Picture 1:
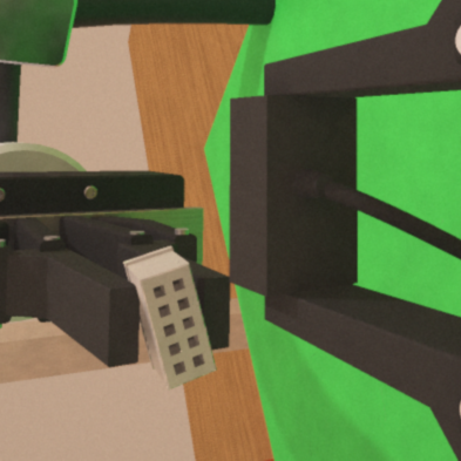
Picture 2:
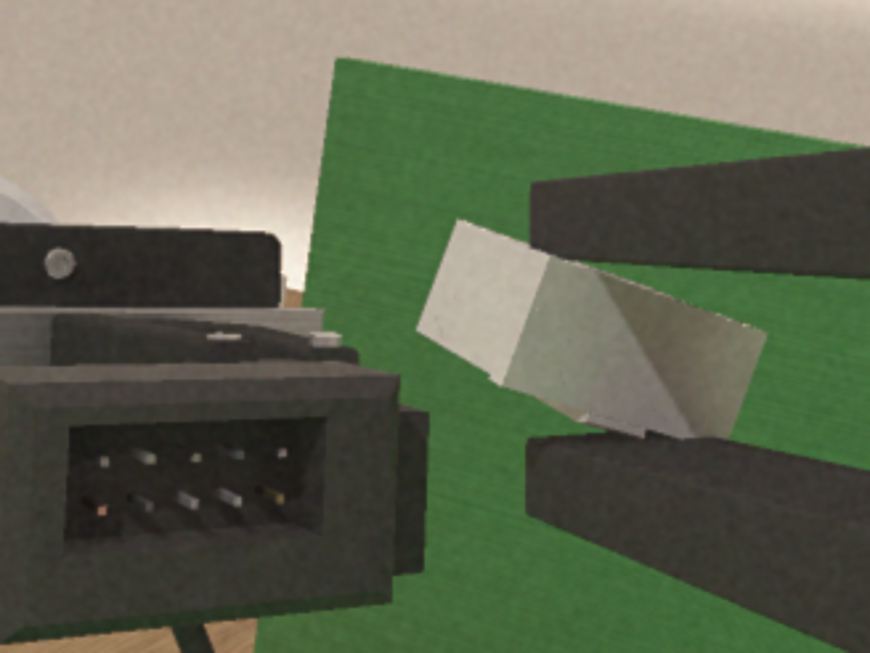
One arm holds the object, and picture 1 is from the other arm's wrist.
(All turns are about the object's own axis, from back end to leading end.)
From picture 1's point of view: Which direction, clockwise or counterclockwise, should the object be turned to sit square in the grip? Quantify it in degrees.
16° clockwise
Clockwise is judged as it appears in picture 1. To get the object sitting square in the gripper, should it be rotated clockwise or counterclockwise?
Clockwise
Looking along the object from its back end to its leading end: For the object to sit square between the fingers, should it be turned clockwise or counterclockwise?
Counterclockwise
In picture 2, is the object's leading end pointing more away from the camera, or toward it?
Away
